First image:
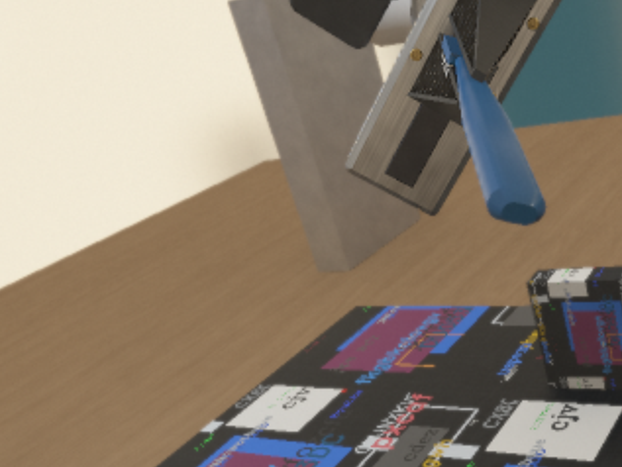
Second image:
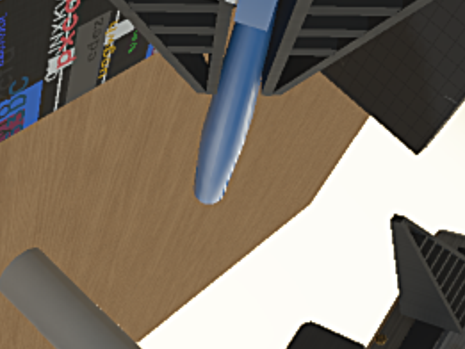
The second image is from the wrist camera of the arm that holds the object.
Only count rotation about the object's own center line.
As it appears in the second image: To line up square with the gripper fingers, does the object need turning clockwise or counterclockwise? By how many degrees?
15 degrees counterclockwise

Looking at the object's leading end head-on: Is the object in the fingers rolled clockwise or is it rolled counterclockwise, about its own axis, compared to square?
Counterclockwise

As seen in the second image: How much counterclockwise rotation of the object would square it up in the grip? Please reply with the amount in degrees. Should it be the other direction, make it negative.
15
